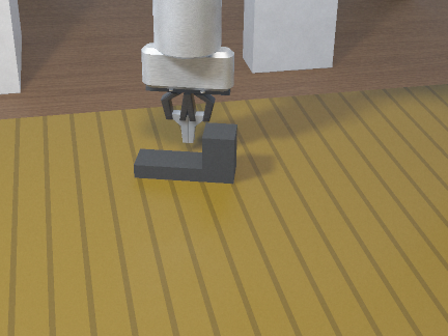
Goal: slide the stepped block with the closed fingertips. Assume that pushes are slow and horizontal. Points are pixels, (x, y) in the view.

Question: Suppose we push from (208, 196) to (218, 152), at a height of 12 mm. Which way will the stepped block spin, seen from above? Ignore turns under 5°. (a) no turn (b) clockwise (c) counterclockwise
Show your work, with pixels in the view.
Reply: In the view, it goes mostly up.
The center of mass is at (200, 157). Projected to the push's height, it's at (200, 163).
The push's line passes right of the center of mass.
Pushing up, right of the center of mass, turns it counterclockwise.
Answer: c
